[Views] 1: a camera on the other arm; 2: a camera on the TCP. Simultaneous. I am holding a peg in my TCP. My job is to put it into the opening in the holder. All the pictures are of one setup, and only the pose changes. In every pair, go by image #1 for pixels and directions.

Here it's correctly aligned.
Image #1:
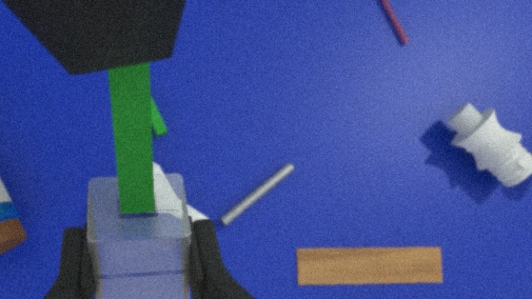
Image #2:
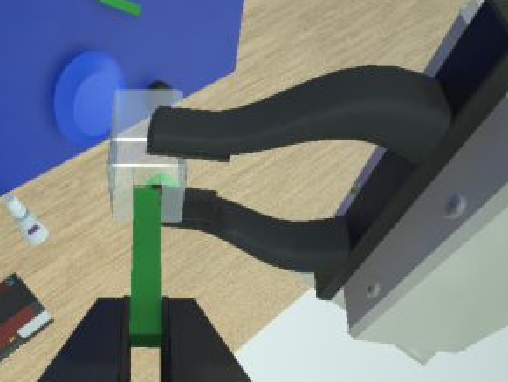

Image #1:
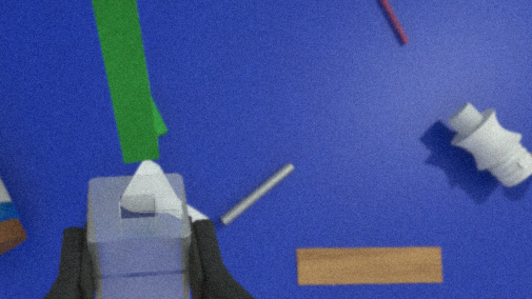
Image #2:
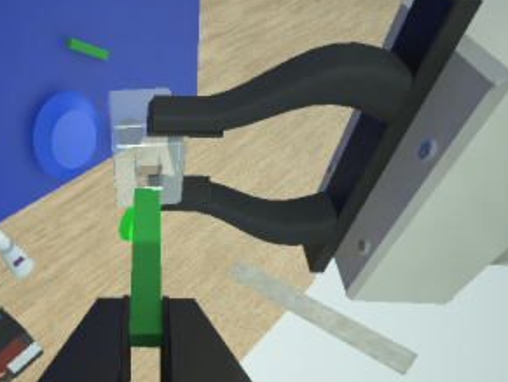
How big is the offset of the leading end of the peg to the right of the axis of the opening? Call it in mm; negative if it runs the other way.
1.5
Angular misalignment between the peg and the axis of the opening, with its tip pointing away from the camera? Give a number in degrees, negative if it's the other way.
-6
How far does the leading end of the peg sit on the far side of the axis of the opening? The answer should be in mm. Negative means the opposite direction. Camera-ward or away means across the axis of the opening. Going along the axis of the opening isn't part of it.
2.0
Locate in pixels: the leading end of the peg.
(141, 152)
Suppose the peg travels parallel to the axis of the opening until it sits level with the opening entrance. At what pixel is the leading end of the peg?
(143, 198)

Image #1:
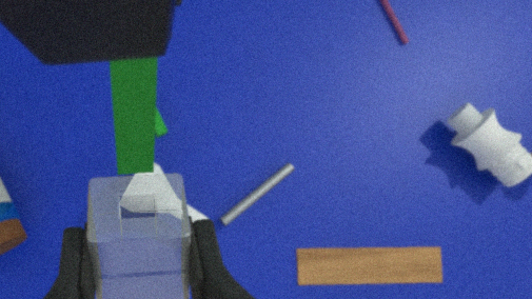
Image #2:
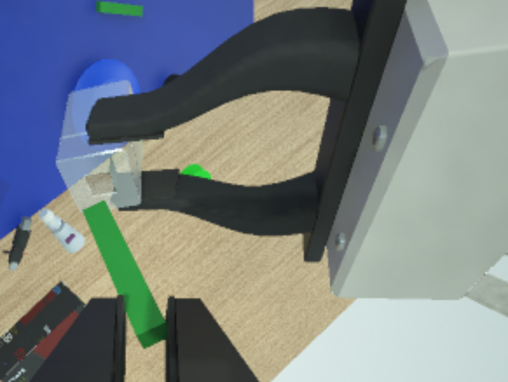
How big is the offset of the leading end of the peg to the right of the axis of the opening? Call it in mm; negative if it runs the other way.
0.0
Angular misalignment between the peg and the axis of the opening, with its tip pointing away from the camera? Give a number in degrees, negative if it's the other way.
22
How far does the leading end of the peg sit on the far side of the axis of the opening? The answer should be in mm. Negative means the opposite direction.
0.0
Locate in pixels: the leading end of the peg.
(134, 158)
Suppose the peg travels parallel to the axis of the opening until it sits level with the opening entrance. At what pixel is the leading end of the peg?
(137, 204)

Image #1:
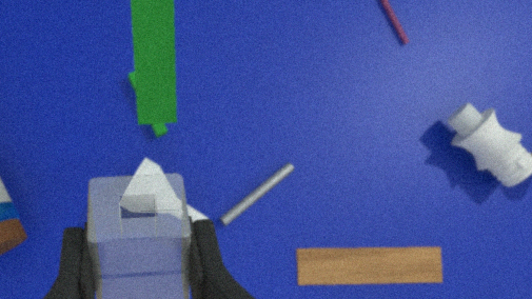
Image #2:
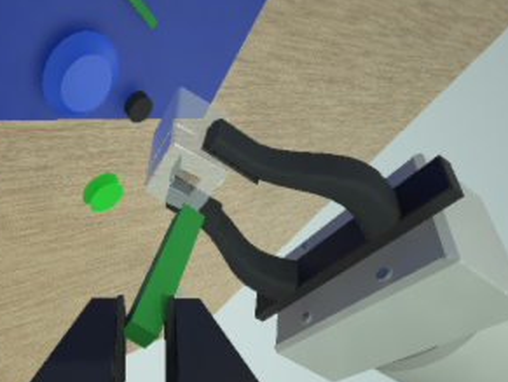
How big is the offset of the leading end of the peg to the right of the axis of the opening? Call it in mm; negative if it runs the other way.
4.8
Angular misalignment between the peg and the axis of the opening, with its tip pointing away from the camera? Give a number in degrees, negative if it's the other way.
-13
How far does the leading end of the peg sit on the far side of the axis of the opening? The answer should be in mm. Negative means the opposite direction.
0.2
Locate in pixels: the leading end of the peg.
(156, 117)
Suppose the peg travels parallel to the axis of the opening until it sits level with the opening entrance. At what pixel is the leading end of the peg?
(158, 203)
